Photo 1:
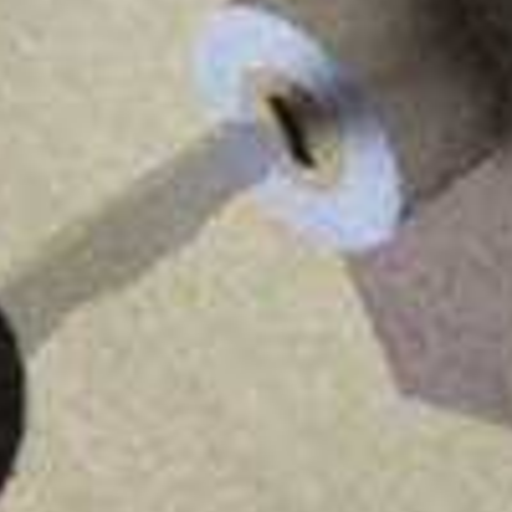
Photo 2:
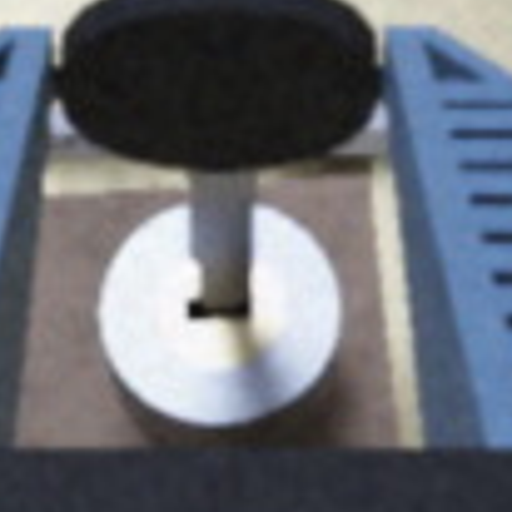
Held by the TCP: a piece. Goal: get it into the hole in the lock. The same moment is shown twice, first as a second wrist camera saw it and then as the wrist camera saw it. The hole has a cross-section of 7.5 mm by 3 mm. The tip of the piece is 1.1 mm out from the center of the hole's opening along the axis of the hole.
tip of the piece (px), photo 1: (276, 137)
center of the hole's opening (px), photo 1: (291, 131)
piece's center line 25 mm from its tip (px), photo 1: (55, 289)
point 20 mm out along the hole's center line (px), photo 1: (119, 256)
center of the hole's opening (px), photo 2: (220, 307)
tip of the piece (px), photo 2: (218, 296)
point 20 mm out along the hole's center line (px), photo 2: (215, 223)
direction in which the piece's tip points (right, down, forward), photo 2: [0.00, 0.57, 0.82]
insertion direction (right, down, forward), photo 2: [0.02, 0.57, 0.82]
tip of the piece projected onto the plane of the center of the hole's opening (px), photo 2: (218, 300)
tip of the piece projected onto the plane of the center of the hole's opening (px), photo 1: (285, 130)

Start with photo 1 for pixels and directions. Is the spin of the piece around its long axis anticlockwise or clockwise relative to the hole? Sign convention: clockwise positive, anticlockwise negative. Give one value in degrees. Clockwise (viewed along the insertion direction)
3

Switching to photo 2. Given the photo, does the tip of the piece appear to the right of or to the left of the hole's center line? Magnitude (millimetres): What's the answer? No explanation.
left, 0.1 mm
